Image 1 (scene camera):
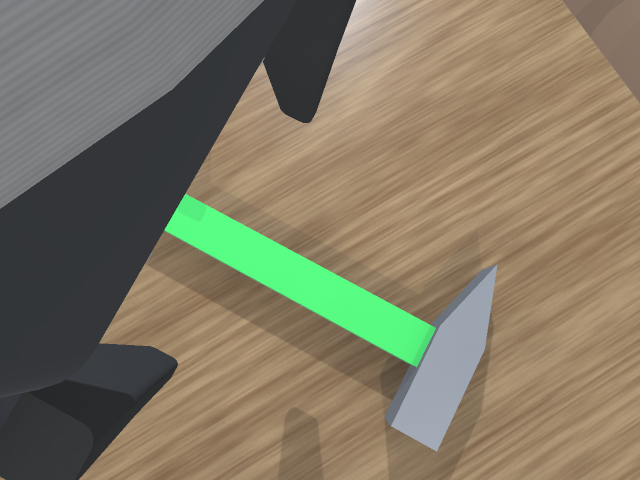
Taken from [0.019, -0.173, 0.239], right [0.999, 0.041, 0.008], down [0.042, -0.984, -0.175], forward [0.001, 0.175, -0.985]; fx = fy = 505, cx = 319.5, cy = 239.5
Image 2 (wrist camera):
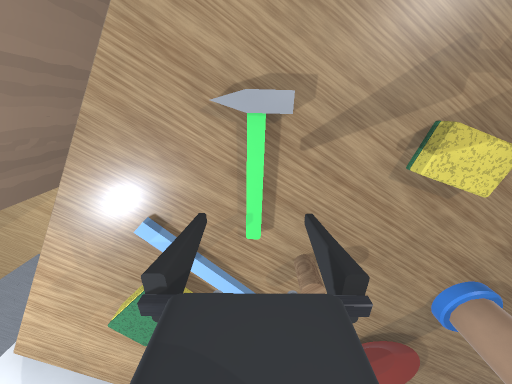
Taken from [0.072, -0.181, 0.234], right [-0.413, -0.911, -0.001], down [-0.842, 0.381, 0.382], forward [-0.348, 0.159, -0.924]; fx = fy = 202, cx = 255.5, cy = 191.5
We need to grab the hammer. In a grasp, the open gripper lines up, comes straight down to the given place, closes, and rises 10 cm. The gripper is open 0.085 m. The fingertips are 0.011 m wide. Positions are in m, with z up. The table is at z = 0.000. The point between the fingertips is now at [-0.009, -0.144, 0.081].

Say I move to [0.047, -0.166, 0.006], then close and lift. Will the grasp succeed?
Yes

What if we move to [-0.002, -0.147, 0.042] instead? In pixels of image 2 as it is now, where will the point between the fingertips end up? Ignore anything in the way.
[256, 193]

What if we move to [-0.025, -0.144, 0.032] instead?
[261, 208]

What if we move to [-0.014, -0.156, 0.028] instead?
[267, 193]

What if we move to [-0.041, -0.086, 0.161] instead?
[190, 362]
